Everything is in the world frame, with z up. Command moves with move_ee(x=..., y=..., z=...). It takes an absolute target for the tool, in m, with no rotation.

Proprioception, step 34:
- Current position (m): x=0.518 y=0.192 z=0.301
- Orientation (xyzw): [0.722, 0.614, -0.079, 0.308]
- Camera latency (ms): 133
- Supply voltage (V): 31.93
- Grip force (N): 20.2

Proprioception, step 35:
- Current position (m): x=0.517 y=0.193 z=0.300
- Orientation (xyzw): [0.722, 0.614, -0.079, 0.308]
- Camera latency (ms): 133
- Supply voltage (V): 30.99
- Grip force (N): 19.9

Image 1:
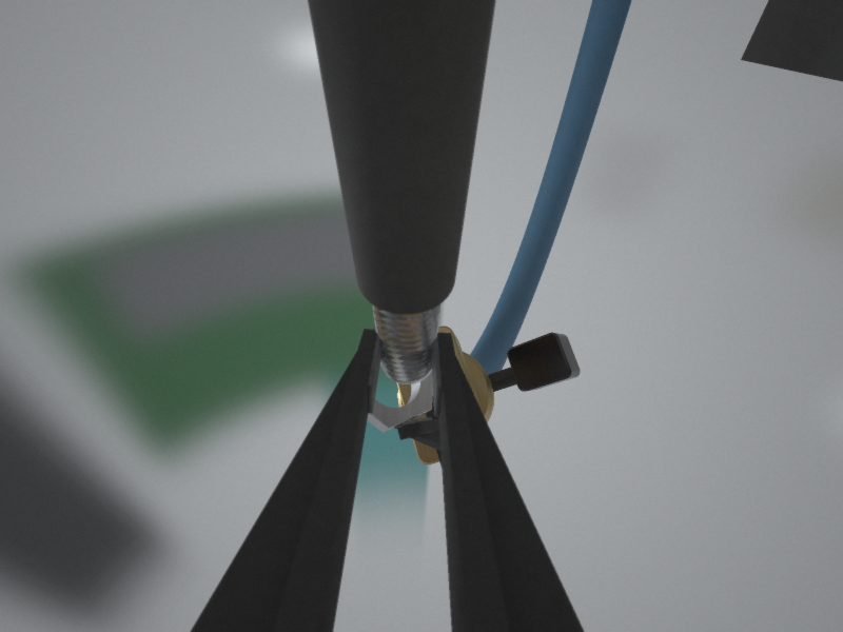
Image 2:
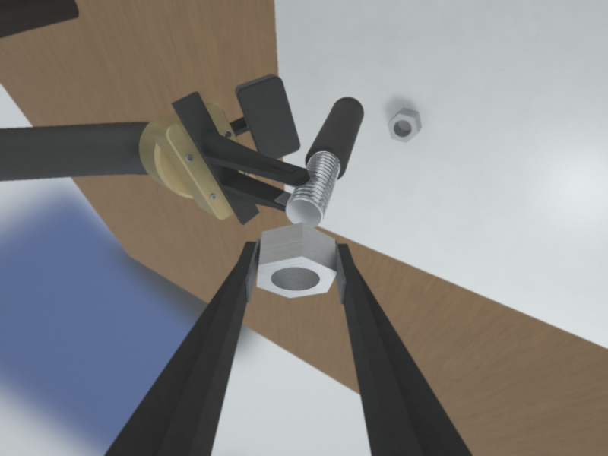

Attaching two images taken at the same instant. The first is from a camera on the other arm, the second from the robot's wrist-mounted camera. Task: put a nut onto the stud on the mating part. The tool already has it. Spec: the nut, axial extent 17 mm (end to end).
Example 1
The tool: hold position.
move_ee(x=0.517, y=0.193, z=0.300)
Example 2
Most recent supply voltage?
30.99 V
